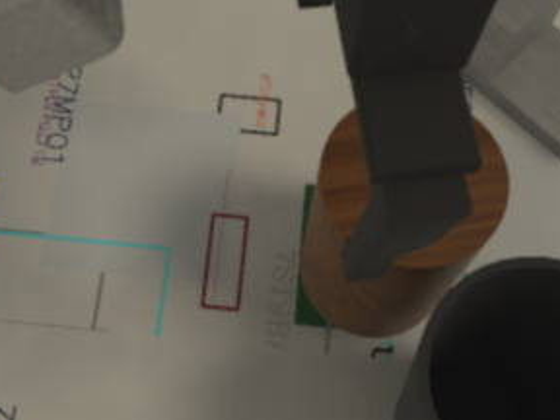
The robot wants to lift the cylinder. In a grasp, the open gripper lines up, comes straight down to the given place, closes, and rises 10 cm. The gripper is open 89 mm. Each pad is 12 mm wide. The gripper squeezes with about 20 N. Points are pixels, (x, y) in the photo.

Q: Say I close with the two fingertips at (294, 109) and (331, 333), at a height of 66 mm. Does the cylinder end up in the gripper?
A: No.
